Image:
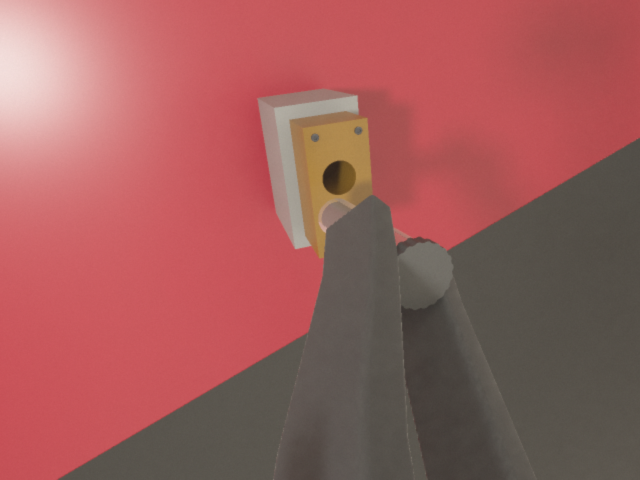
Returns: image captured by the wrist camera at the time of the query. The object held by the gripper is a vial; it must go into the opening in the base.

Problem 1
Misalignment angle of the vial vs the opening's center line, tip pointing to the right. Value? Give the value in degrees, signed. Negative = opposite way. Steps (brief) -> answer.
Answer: Tip at [335, 216]
50 mm back along its center line: [382, 249]
If it were straight, that would be at [375, 260]
The difference has a component of 6.8 px to the right
At about 2.67 px/mm, that's 6.8 / 2.67 = 2.5 mm
Its tail end leans asin(2.5 / 50) = 3° that way, so its tip points to the left
=> -3
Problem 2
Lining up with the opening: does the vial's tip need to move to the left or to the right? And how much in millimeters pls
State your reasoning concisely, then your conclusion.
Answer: Tip at [335, 216], opening at [339, 178]
Gap along the axis ≈ 35.5 mm
Pushed straight in, it lands at [316, 195]
Its miss has a component of 22.4 px to the left
Scale that way ≈ 1.84 px/mm
Offset = 22.4 / 1.84 = 12.2 mm
=> Right, 12.2 mm
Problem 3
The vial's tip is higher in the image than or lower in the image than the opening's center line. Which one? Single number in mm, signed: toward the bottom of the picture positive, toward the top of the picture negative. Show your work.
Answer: Tip at [335, 216], opening at [339, 178]
Gap along the axis ≈ 35.5 mm
Pushed straight in, it lands at [316, 195]
Its miss has a component of 16.1 px toward the bottom of the picture
Scale that way ≈ 1.85 px/mm
Offset = 16.1 / 1.85 = 8.7 mm
=> +8.7
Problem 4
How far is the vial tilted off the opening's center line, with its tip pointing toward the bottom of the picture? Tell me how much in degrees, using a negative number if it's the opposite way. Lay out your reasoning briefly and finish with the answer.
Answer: Tip at [335, 216]
50 mm back along its center line: [382, 249]
If it were straight, that would be at [375, 260]
The difference has a component of 10.6 px toward the top of the picture
At about 2.59 px/mm, that's 10.6 / 2.59 = 4.1 mm
Its tail end leans asin(4.1 / 50) = 5° that way, so its tip points toward the bottom of the picture
=> +5
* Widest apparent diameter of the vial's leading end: 34 px
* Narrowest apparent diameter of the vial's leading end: 31 px
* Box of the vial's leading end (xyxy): [319, 199, 351, 233]
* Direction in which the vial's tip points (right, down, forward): [-0.30, -0.28, 0.91]
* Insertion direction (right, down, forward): [-0.25, -0.36, 0.90]
